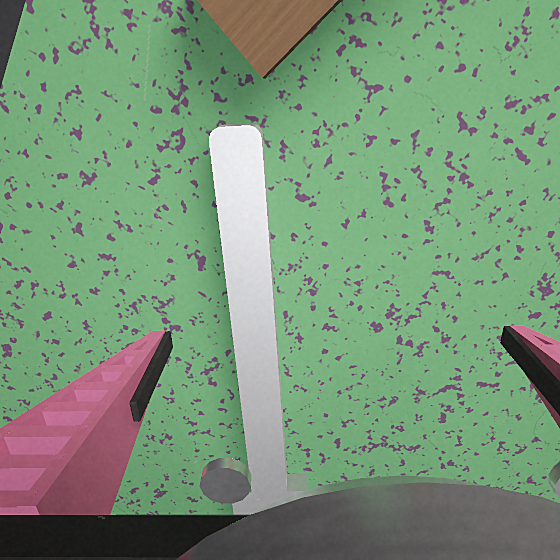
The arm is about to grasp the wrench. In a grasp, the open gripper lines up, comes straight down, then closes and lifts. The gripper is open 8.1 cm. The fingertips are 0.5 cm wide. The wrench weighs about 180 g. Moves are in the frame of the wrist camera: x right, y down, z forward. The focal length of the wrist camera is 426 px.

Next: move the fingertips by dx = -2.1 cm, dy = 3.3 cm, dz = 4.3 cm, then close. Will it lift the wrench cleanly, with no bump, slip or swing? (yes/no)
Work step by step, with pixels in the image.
Open fingertips: [143, 415] and [375, 413]
Their height above the table: 1.3 cm
Way in: clear.
Between the pads: nothing. They close 0.5 cm short of it.
Answer: no

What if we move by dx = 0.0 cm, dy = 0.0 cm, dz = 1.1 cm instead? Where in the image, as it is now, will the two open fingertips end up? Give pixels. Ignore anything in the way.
[182, 333] and [480, 328]

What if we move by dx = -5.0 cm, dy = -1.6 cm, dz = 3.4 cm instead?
[45, 274] and [291, 270]

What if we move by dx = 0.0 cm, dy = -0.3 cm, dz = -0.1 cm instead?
[171, 328] and [503, 323]

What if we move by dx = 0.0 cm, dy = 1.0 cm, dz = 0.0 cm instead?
[172, 379] and [501, 375]
